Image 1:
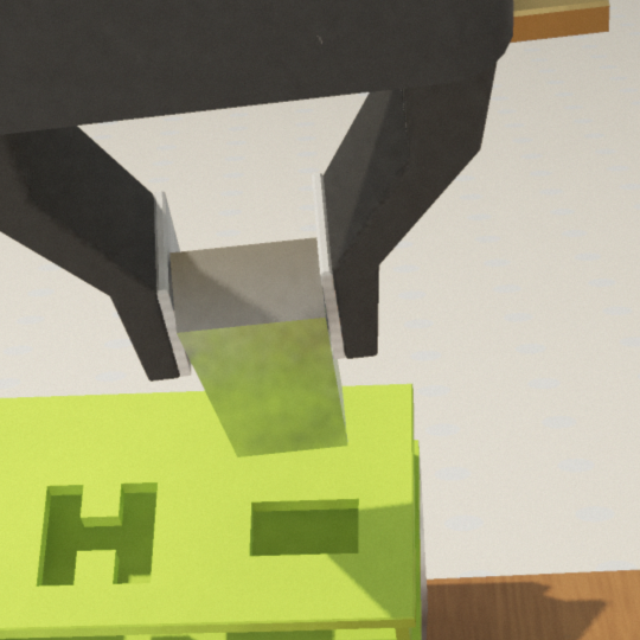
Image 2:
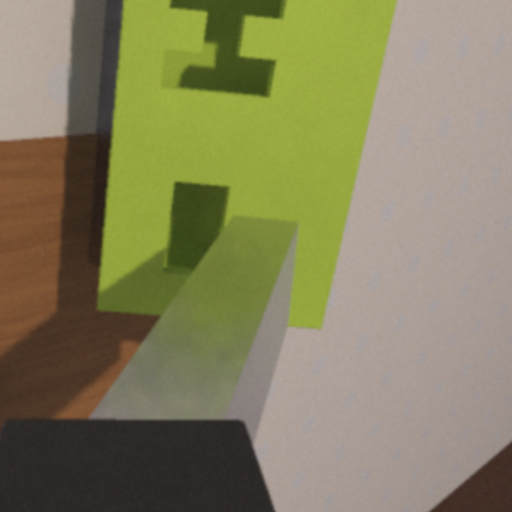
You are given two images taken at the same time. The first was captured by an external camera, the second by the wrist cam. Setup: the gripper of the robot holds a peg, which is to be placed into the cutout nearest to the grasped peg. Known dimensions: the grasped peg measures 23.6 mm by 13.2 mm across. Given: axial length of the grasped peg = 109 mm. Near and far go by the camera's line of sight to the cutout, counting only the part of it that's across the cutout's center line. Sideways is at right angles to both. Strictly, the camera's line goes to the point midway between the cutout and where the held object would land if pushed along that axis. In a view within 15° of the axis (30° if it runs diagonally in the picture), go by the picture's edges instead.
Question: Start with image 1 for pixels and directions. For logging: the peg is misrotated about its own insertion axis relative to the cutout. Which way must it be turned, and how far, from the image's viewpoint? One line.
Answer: clockwise 5 degrees
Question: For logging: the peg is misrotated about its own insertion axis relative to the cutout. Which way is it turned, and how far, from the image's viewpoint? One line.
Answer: counterclockwise 5 degrees
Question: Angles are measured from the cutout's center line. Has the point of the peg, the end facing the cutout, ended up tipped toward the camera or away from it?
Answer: Away from it
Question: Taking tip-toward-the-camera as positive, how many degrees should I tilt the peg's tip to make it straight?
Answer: 20 degrees
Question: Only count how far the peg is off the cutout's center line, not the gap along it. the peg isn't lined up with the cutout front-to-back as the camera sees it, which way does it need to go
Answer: forward, toward the camera
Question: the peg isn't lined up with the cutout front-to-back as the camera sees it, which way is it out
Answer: back, away from the camera
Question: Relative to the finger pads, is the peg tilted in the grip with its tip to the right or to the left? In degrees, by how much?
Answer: Left, 1°
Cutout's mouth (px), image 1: (304, 527)
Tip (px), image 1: (289, 421)
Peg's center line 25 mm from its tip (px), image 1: (282, 396)
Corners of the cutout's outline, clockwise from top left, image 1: (251, 501), (358, 498), (358, 553), (249, 556)
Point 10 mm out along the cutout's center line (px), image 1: (299, 505)
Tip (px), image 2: (261, 271)
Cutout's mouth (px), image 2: (195, 230)
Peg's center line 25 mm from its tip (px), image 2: (238, 322)
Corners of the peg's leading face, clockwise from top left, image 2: (233, 215), (299, 221), (287, 327), (226, 317)
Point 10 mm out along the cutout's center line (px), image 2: (200, 243)
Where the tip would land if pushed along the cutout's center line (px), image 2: (239, 232)
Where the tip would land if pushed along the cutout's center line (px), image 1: (302, 484)
